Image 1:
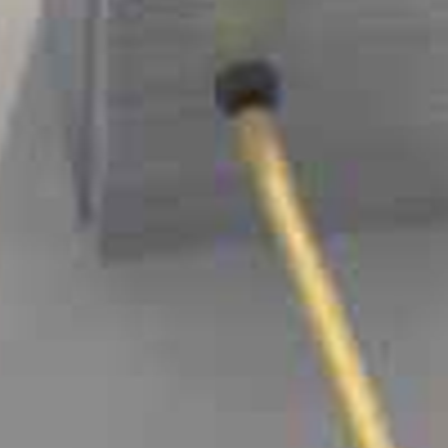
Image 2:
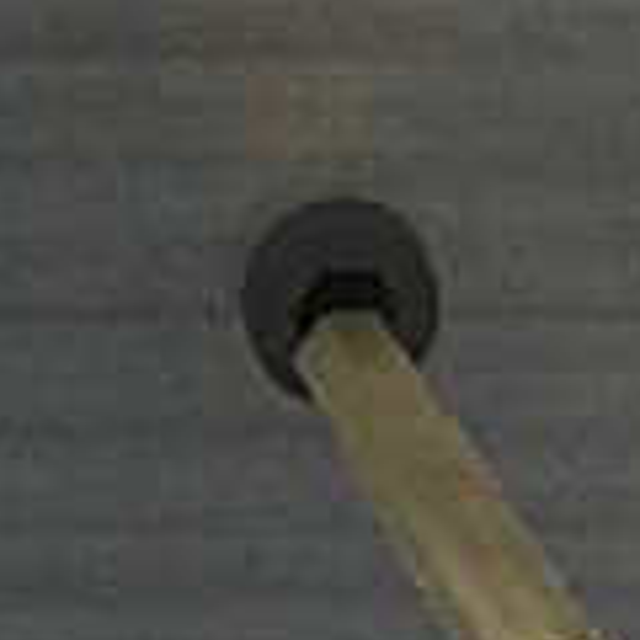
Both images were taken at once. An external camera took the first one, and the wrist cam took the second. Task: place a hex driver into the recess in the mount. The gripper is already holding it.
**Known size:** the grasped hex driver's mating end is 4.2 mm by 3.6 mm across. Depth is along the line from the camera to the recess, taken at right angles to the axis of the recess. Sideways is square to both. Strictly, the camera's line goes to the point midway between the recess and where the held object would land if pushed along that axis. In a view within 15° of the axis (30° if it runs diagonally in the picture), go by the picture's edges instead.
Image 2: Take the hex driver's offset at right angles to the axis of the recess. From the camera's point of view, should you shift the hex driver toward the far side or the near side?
The near side
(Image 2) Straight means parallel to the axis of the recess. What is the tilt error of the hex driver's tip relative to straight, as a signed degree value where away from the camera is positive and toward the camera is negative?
-4°
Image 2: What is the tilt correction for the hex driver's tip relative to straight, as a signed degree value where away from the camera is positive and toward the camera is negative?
+4°
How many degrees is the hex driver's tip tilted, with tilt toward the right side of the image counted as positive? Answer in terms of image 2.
-6°
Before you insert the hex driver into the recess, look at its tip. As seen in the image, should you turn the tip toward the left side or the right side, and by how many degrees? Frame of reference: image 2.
The right side, 6 degrees
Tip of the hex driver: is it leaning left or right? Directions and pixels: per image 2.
Left.
